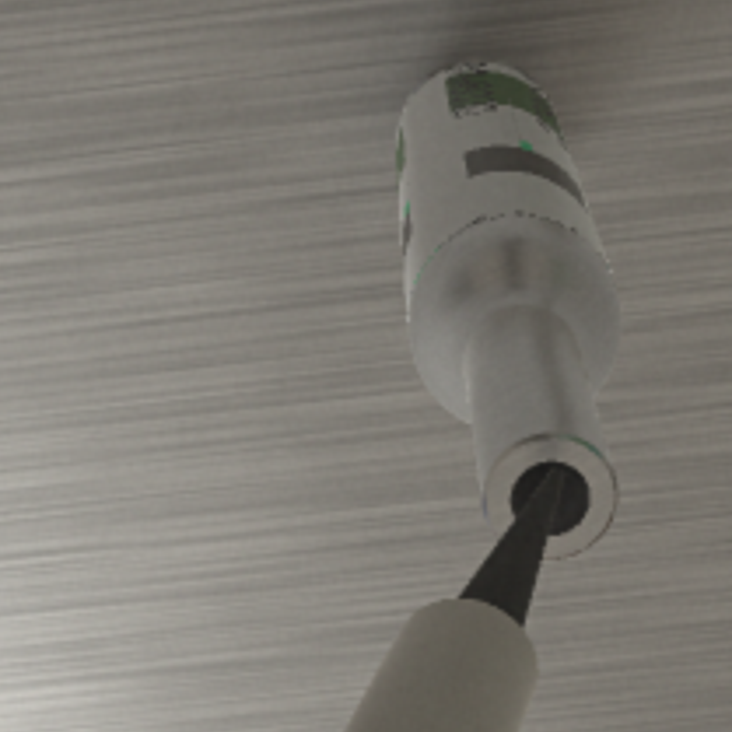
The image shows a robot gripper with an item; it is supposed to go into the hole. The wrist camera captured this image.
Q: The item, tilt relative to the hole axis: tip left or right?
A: Right

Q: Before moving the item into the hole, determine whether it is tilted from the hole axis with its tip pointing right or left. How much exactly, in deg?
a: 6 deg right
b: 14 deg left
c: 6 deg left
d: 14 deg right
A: d

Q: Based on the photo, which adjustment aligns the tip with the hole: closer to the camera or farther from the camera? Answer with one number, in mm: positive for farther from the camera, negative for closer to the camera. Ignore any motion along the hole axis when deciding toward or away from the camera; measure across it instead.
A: 3

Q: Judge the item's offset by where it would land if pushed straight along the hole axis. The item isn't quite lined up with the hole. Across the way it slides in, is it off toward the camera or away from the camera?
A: toward
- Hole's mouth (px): (550, 499)
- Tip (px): (557, 474)
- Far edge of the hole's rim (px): (558, 535)
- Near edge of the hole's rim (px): (542, 462)
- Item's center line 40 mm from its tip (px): (459, 678)
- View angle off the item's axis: 23 deg
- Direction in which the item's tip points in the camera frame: [0.24, -0.47, 0.85]
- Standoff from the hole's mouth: 3 mm
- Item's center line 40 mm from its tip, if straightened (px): (601, 676)
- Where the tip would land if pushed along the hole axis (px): (554, 460)
